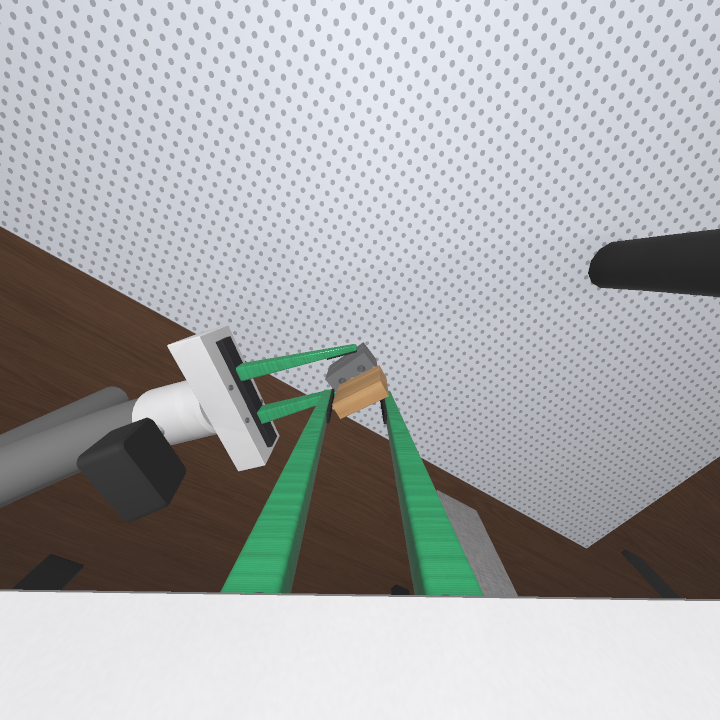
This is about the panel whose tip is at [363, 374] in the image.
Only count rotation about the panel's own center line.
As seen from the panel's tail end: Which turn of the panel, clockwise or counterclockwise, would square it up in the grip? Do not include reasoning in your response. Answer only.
Clockwise
